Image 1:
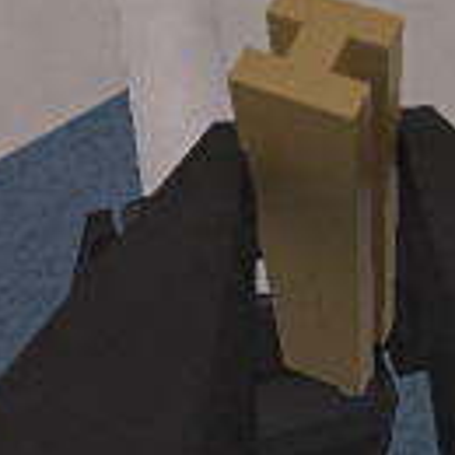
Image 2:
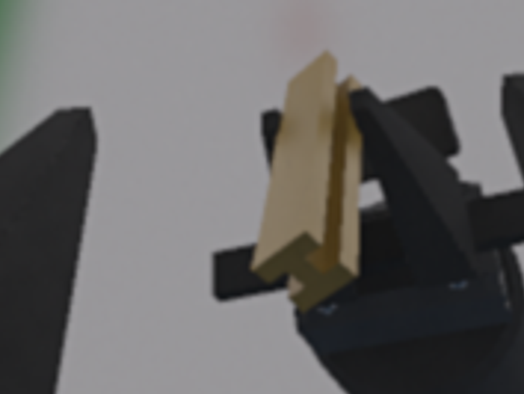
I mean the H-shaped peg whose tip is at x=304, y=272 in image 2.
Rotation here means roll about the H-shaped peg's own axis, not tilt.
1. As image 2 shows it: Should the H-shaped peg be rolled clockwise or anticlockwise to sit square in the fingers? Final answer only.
clockwise
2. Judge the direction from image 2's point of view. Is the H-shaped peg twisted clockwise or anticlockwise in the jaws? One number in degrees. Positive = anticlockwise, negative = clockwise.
27
